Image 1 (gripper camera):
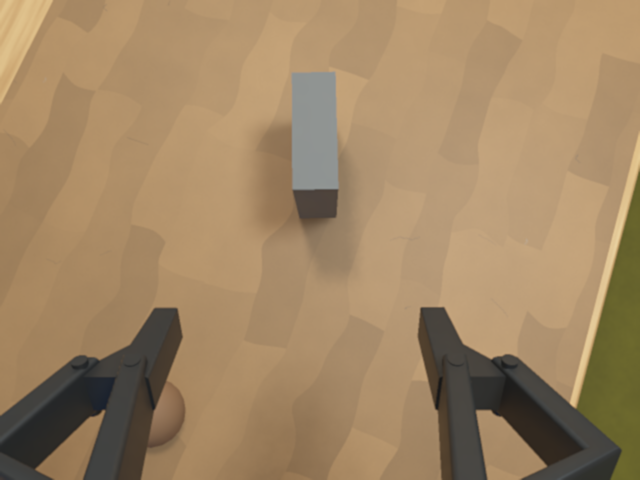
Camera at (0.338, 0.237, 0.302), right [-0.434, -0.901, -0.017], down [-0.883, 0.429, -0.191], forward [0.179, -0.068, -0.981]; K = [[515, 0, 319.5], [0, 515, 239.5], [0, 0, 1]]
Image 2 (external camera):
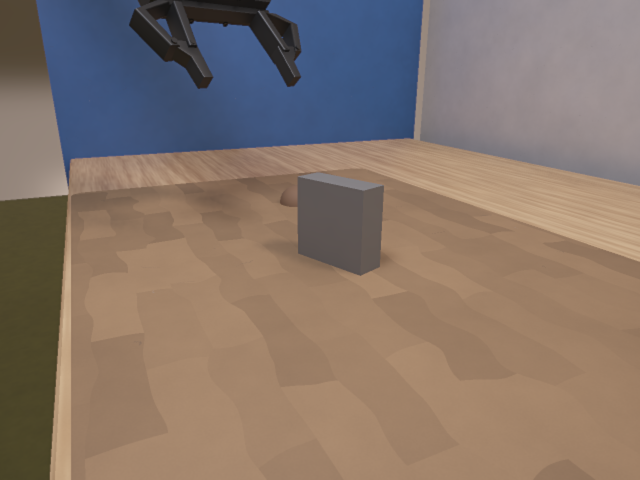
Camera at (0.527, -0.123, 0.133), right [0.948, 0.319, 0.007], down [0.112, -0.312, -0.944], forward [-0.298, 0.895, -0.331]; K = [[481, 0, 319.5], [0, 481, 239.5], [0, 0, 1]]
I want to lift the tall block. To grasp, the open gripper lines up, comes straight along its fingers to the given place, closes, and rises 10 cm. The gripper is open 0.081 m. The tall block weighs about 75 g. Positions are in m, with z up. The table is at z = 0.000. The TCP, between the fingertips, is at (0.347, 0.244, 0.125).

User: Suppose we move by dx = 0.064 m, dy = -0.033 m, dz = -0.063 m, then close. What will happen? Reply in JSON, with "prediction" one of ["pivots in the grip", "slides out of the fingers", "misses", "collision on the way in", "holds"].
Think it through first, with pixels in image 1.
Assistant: Open fingertips: (228, 177) and (395, 176)
Their height above the table: 0.061 m
Way in: clear.
The fingers overlap it by 0.003 m from their tips.
Width at the pads: 0.022 m
Once gripped, the pads press on it head-on.
Weight: about 75 g
Center of mass: (315, 151)
The pads can hold that.
Answer: {"prediction": "holds"}

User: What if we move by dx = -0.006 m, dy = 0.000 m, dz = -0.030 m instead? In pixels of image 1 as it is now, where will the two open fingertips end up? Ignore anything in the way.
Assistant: (206, 340) and (411, 339)

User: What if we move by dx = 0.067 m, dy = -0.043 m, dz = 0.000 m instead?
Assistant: (217, 107) and (436, 105)
